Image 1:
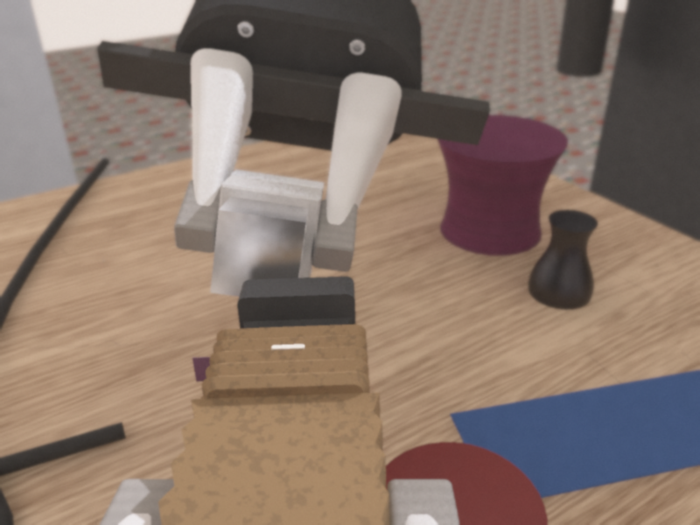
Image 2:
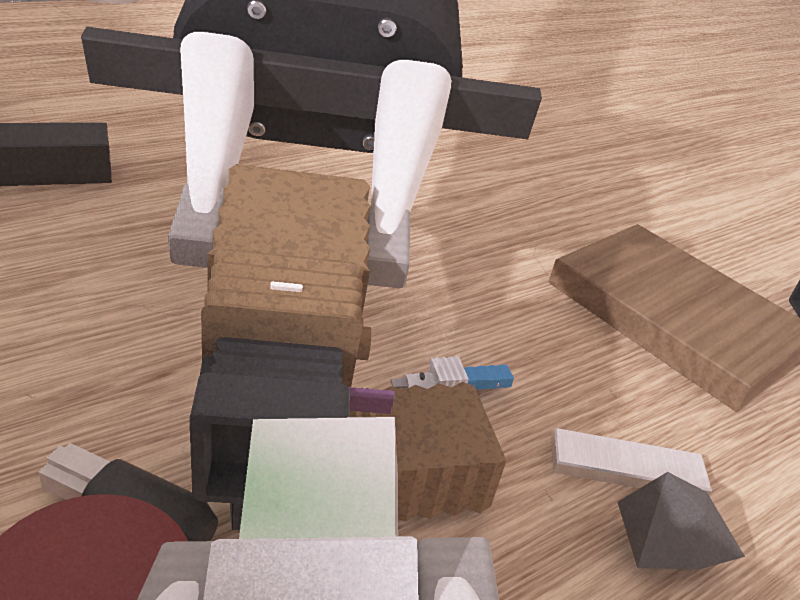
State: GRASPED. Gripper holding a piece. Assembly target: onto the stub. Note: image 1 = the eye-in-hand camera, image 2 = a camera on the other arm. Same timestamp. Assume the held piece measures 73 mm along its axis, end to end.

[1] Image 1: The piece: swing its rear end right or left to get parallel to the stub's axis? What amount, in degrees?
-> 3° left
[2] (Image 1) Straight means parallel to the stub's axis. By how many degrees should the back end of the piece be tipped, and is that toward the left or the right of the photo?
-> 3°, toward the left.
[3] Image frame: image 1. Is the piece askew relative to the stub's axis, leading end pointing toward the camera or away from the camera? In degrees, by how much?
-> 11° toward
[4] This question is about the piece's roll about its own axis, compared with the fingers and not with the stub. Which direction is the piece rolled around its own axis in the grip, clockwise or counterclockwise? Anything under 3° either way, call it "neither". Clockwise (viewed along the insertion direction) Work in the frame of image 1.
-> neither
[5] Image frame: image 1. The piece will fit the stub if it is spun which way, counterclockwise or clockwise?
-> clockwise
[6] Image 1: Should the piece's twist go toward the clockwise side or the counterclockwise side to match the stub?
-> clockwise
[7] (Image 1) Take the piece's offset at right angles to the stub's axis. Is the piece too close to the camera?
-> No.
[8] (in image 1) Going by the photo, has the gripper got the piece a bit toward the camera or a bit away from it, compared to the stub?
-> A bit away from the camera, 11.8 mm.
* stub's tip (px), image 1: (257, 258)
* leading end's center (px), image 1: (301, 325)
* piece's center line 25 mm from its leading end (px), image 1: (294, 393)
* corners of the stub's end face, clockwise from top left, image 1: (218, 209), (305, 222), (294, 304), (210, 292)
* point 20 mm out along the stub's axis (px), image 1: (245, 284)
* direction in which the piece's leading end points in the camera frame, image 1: [-0.02, -0.45, 0.90]
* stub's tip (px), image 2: (330, 448)
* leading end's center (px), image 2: (267, 465)
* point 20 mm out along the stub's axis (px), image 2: (336, 336)
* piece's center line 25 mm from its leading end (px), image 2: (280, 355)
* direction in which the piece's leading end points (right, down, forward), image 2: [0.03, 0.68, -0.73]
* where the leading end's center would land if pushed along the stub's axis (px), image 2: (265, 485)
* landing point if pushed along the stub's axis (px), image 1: (302, 320)
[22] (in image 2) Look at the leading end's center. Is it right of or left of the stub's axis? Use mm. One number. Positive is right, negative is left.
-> -9.7
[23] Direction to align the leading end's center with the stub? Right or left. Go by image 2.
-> right
